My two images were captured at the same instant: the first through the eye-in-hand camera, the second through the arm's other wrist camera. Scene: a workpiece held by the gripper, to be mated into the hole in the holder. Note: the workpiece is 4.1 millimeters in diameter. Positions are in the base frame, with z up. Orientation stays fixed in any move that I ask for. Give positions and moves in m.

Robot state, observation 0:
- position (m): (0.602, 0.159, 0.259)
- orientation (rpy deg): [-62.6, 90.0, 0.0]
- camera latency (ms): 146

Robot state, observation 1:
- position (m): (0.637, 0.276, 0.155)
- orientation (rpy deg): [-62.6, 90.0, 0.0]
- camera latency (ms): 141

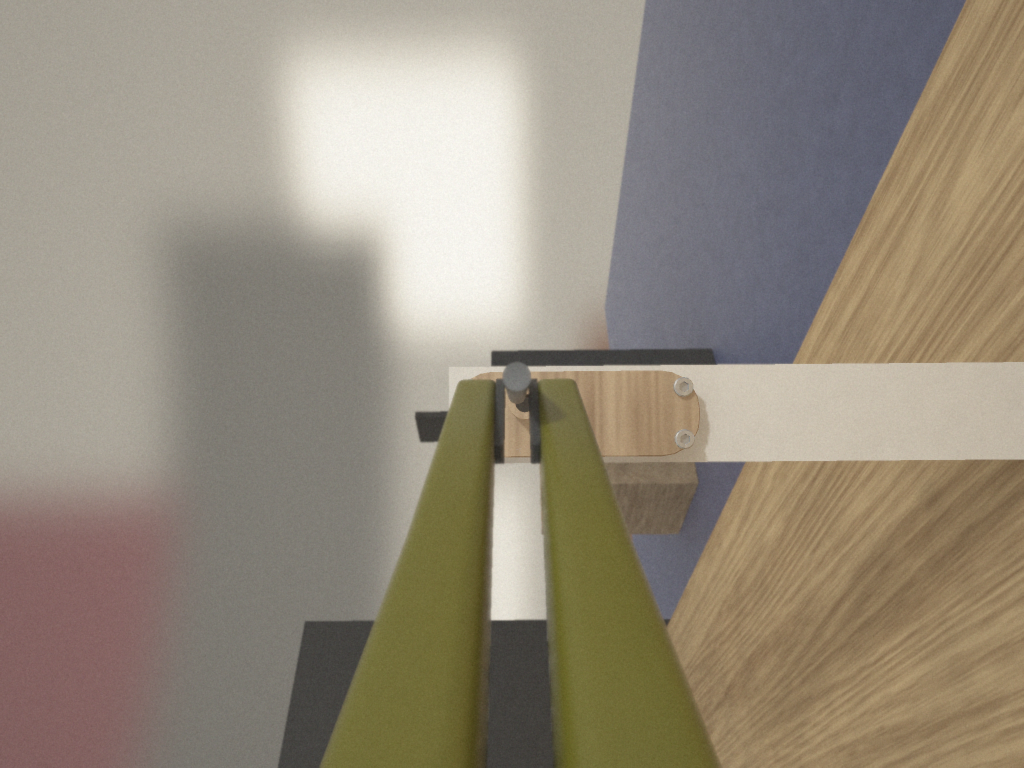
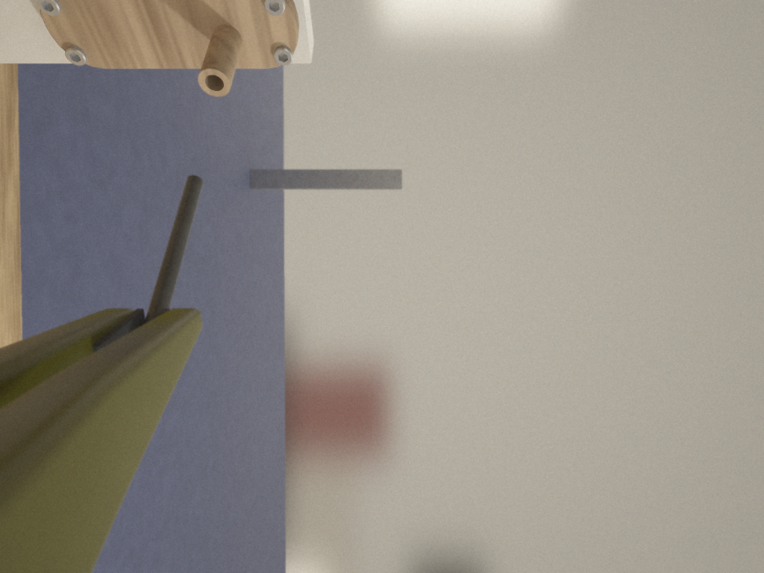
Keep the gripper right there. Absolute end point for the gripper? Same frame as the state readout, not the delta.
(0.637, 0.276, 0.155)
